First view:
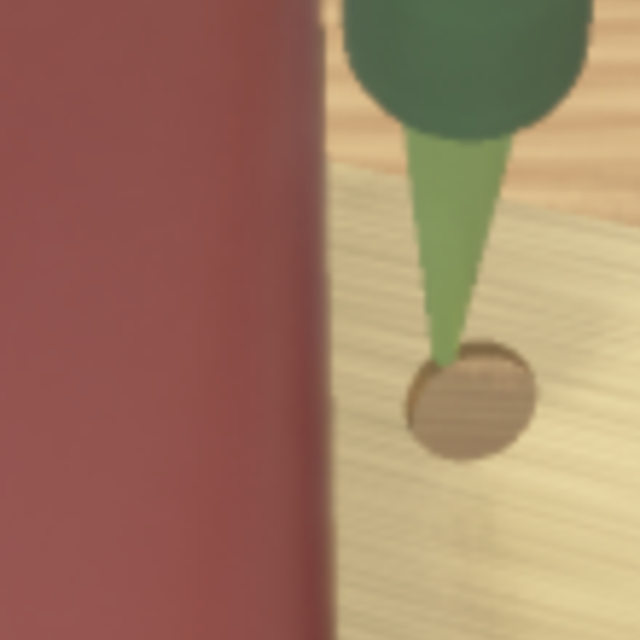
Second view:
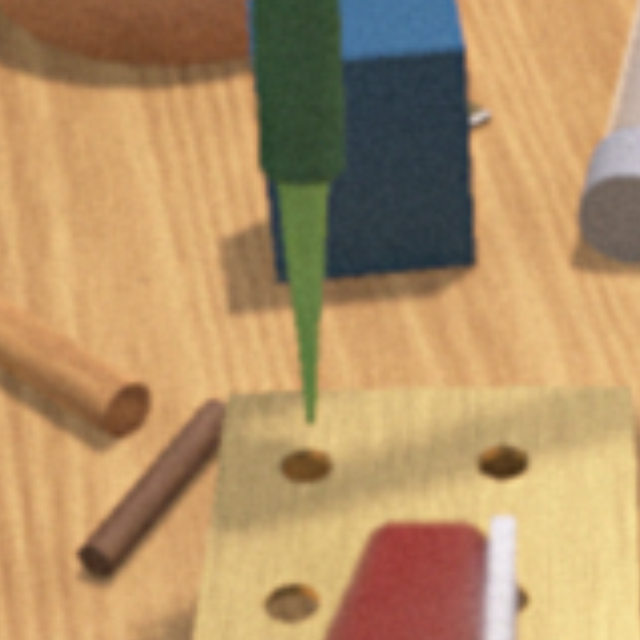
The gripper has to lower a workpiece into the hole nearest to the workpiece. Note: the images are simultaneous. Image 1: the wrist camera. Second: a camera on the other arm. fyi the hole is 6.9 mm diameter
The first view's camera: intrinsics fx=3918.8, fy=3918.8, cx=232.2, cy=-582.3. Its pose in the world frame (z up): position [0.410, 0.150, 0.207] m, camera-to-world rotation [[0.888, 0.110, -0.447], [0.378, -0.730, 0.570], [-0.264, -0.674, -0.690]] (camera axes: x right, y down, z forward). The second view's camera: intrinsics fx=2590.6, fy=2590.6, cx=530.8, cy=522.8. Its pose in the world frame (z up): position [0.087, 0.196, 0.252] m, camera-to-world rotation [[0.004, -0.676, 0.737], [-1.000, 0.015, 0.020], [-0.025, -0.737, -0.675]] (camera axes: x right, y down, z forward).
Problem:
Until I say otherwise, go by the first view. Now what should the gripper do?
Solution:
Tilt the workpiece's rear end 10.9 deg left and 12.2 deg to the far side, pivoting on its bottom. Shift the workpiece 1.2 mm to the far side. Then push it straight in.
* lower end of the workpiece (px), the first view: [443, 354]
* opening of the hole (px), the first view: [470, 400]
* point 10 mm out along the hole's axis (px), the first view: [425, 297]
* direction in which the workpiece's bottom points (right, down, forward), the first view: [0.02, 0.60, 0.80]
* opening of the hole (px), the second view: [306, 466]
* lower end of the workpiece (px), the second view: [311, 423]
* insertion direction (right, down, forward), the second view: [0.02, 0.74, 0.68]
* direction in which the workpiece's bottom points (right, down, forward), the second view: [-0.01, 0.90, 0.44]
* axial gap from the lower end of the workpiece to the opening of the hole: 6.7 mm
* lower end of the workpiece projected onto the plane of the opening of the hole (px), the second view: [315, 462]
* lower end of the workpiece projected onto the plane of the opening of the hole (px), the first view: [474, 421]
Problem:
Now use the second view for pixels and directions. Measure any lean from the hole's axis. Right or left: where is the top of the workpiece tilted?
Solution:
right
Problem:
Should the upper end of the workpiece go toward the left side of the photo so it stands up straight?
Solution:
Yes
